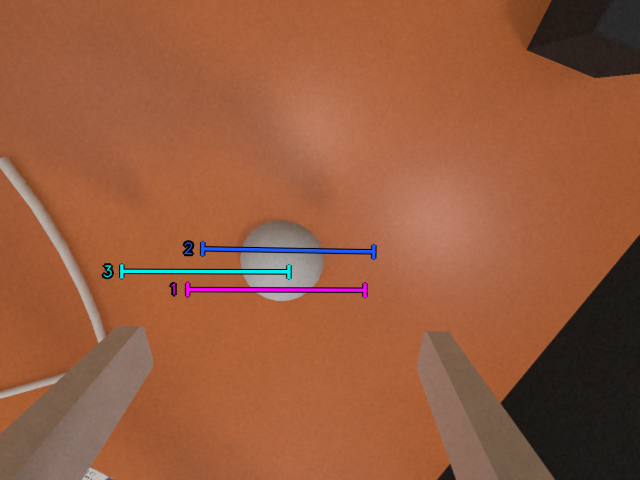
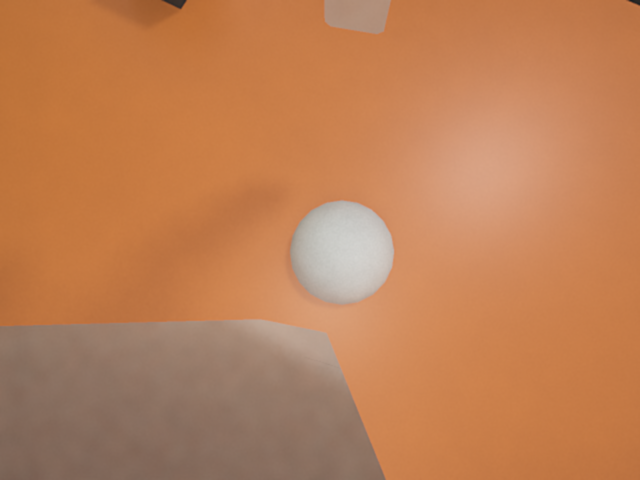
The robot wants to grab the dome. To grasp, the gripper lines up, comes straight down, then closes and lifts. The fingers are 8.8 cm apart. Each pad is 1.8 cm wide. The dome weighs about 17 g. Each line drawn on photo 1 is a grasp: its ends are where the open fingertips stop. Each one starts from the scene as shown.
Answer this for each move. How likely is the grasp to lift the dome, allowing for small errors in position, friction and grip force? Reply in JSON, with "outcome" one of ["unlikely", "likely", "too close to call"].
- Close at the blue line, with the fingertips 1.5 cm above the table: {"outcome": "unlikely"}
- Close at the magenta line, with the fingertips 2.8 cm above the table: {"outcome": "unlikely"}
